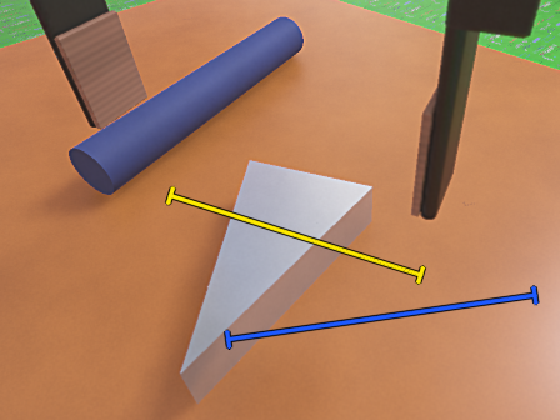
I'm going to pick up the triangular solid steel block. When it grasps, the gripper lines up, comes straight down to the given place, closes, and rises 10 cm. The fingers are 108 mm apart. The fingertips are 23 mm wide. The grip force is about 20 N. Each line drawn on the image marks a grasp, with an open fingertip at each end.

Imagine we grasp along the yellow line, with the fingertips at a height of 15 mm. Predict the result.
It's held firmly, and lifts cleanly.
